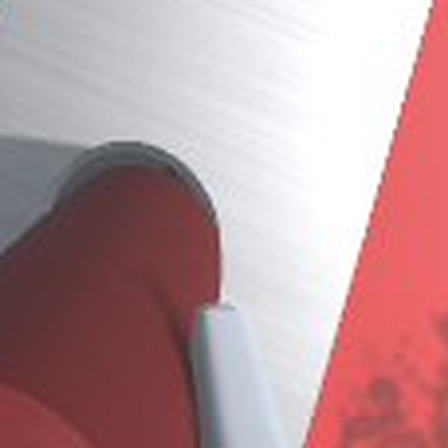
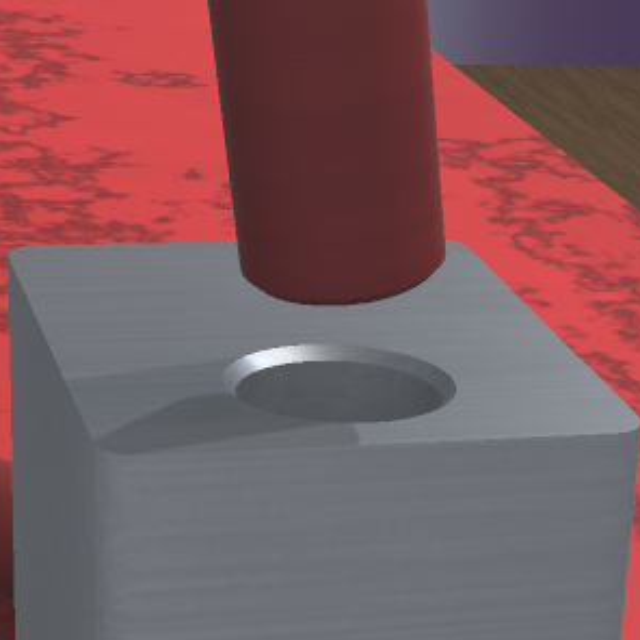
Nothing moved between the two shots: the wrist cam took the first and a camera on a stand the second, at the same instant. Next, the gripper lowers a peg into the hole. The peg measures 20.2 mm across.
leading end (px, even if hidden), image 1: [135, 258]
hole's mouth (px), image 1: [127, 242]
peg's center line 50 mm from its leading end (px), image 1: [77, 369]
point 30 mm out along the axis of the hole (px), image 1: [148, 288]
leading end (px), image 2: [344, 269]
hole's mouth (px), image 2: [340, 382]
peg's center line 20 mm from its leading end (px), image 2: [325, 71]
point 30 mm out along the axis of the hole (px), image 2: [351, 83]
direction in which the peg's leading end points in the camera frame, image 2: [0.03, 0.85, 0.52]
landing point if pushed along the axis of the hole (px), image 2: [340, 382]
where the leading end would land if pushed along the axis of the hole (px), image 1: [127, 242]
